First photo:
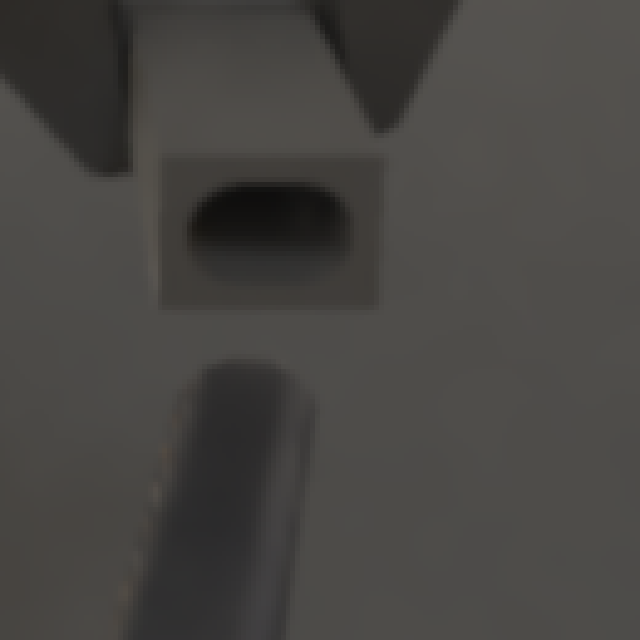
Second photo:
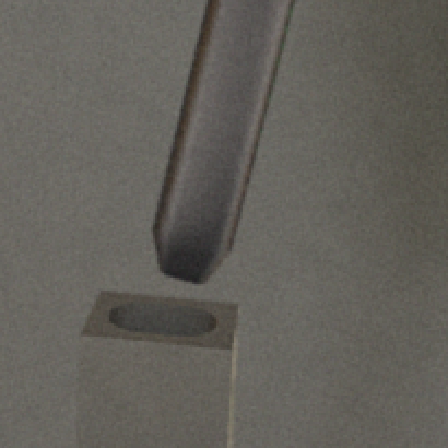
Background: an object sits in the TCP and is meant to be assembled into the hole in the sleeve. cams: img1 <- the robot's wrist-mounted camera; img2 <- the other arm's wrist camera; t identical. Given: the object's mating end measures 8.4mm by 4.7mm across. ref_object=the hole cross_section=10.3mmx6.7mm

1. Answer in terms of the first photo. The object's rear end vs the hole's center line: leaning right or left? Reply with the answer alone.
left
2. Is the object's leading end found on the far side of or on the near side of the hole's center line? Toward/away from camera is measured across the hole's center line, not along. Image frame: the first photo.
far side
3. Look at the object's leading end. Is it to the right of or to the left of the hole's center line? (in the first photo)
left
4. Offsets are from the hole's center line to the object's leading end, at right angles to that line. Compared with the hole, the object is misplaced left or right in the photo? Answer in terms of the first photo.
Left
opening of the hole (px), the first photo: (270, 234)
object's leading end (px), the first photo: (253, 378)
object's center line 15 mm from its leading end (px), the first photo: (228, 491)
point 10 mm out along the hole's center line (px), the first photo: (289, 294)
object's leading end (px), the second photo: (182, 275)
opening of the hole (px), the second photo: (162, 318)
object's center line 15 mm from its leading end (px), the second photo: (217, 136)
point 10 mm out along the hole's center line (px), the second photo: (166, 215)
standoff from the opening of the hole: 0.6 mm
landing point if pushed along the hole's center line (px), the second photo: (182, 281)
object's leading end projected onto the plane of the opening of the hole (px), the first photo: (252, 374)
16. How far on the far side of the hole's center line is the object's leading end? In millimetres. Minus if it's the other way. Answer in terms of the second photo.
9.2
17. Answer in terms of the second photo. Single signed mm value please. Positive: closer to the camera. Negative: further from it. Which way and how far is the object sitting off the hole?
-9.2
